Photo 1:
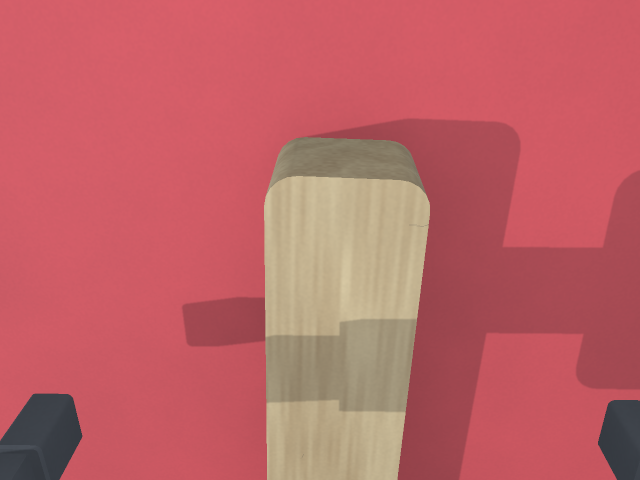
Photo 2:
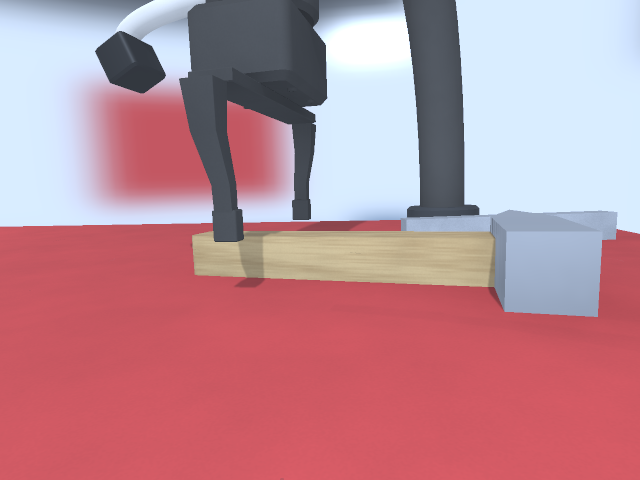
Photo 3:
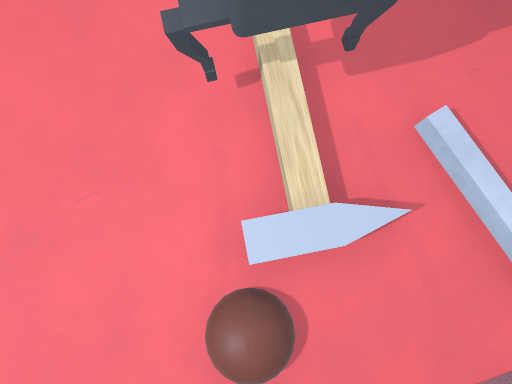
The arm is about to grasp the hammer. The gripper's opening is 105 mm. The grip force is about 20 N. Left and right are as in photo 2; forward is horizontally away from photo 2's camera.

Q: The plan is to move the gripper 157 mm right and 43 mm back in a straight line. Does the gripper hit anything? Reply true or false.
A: true
